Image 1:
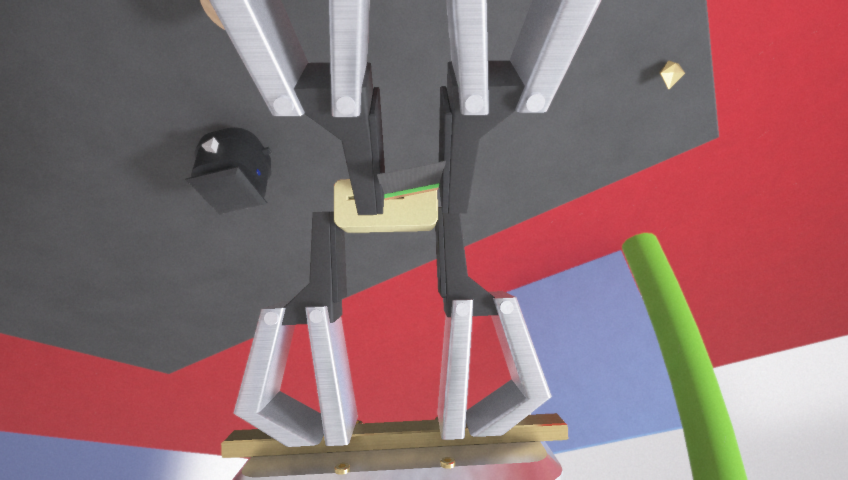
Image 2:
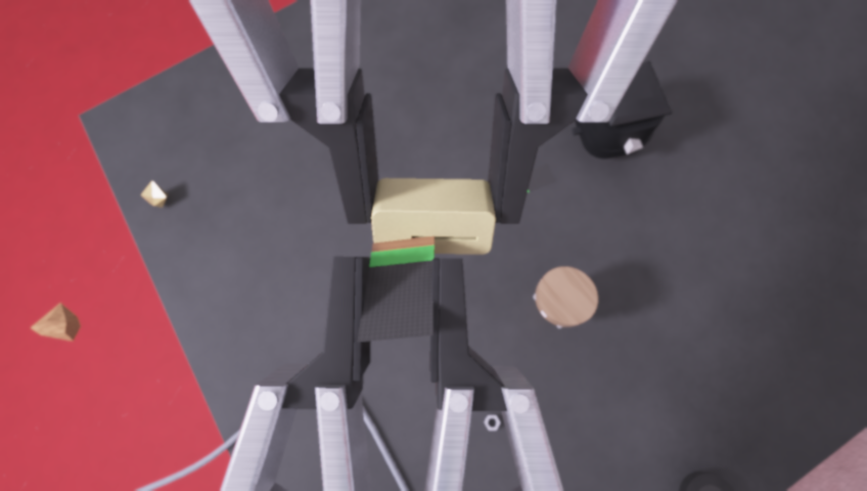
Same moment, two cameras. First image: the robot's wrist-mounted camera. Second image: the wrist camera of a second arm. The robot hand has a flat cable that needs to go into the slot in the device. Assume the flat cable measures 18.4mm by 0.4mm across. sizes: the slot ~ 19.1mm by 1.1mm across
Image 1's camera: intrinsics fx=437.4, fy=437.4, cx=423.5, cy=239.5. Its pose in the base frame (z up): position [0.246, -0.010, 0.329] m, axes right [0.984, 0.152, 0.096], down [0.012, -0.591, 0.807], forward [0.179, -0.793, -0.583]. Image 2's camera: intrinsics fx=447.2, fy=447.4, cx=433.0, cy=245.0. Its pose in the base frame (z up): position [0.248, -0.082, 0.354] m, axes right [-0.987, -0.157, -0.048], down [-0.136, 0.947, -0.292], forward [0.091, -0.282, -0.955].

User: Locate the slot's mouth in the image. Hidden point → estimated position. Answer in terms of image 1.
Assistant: (375, 197)
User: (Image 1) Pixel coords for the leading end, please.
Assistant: (411, 194)
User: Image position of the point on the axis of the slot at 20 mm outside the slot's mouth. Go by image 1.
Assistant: (369, 183)
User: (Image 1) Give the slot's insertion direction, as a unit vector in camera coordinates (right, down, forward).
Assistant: [-0.02, 0.10, 0.99]
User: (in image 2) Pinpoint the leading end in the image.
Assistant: (403, 239)
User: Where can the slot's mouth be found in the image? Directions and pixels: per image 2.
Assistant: (444, 238)
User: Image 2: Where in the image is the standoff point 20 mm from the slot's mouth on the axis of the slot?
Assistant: (445, 289)
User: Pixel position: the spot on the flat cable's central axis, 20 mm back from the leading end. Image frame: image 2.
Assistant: (398, 290)
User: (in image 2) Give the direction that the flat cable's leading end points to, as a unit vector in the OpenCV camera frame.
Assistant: [0.01, -0.68, 0.74]
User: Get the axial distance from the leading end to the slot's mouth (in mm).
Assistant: 0.2
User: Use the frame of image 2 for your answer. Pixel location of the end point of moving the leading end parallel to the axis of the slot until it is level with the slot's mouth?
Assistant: (403, 239)
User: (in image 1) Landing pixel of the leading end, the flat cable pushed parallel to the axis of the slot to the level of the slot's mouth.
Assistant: (411, 194)
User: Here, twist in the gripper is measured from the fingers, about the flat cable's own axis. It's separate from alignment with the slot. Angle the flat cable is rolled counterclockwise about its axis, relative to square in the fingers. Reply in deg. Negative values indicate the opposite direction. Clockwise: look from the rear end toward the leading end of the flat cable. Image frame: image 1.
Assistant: 11
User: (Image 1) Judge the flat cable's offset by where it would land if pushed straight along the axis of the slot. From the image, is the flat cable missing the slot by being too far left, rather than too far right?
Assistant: No
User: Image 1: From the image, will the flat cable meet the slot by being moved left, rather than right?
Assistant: Yes
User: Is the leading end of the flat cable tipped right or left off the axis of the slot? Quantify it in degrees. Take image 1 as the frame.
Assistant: 0 degrees
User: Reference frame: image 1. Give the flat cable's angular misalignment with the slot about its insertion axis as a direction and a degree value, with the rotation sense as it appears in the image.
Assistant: anticlockwise 11 deg
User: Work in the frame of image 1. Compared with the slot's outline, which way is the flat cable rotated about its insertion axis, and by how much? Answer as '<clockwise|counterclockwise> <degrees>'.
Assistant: counterclockwise 11
